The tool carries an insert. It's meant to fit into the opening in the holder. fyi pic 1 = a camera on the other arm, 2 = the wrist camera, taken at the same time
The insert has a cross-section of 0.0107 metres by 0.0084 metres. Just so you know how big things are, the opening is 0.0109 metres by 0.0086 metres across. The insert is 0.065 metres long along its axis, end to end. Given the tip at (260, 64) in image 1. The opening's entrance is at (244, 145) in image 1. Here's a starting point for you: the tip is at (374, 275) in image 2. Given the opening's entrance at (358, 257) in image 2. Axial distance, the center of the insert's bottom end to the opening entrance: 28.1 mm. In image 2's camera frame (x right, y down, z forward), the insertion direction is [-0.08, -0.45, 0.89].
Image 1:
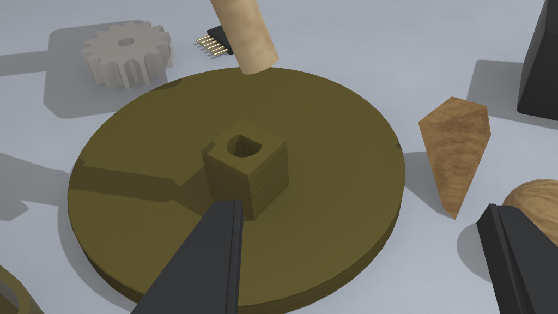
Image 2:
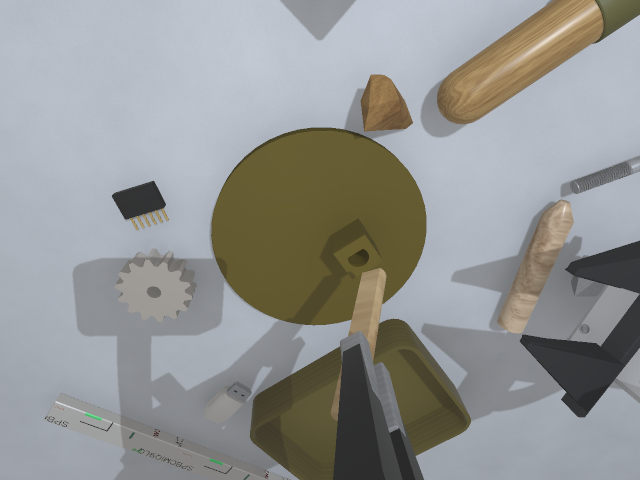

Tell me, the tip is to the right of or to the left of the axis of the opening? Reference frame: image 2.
Right
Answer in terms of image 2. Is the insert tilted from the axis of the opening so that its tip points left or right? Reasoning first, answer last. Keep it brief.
Tip at (374, 275)
20 mm back along its center line: (367, 309)
If it were straight, that would be at (384, 302)
The difference has a component of 18.3 px left
At about 2.53 px/mm, that's 18.3 / 2.53 = 7.2 mm
Its tail end leans asin(7.2 / 20) = 21° that way, so its tip points right
Final answer: Right
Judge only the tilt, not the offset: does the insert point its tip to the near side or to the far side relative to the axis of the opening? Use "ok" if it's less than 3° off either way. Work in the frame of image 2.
Near side
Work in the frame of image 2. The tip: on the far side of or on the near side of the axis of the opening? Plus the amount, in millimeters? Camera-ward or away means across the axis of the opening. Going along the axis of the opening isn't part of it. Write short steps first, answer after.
Image 2: tip at (374, 275), opening at (358, 257)
Image 1: tip at (260, 64), opening at (244, 145)
Let g be the gap along the axis, d the offset away from image 2's camera, and s the offset to the right in image 2
s ≈ 4.2 mm
In image 2 it looks 9.4 mm out along the axis: 0.51 g + 0.86 d - 0.02 s = 9.4
In image 1 it looks 20.7 mm out along the axis: 0.75 g - 0.35 d - 0.56 s = 20.7
Solving: g = 28.1 mm, d = -5.6 mm
Final answer: Near side, 5.6 mm
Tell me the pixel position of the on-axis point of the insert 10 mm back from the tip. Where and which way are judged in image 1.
(246, 29)
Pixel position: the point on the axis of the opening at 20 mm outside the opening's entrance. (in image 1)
(237, 91)
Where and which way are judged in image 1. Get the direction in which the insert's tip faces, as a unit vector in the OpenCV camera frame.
[0.36, 0.81, 0.47]
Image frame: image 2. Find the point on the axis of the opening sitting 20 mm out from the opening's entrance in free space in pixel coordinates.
(365, 278)
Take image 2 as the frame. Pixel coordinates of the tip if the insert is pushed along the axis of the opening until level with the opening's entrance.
(363, 245)
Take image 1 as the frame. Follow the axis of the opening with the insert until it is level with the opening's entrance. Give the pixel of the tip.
(267, 143)
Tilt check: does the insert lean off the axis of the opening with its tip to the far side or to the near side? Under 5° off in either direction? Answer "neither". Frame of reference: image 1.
Near side
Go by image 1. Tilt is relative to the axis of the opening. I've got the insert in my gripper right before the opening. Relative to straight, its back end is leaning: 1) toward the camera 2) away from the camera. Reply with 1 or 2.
2
